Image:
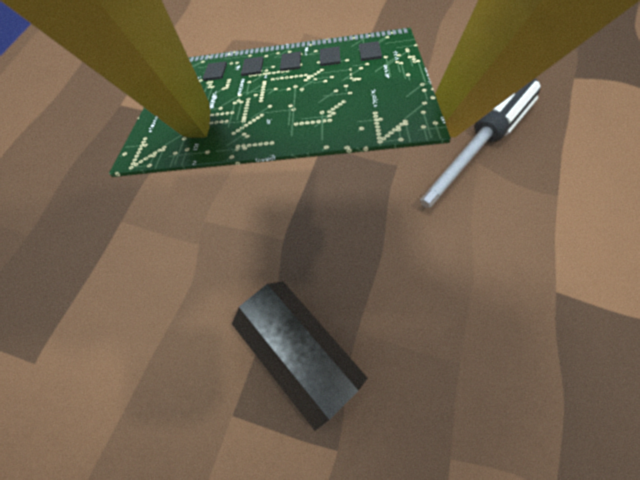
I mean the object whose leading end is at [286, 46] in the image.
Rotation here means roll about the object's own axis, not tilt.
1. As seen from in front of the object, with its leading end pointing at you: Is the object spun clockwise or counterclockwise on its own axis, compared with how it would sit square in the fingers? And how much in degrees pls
Clockwise, 7.2°
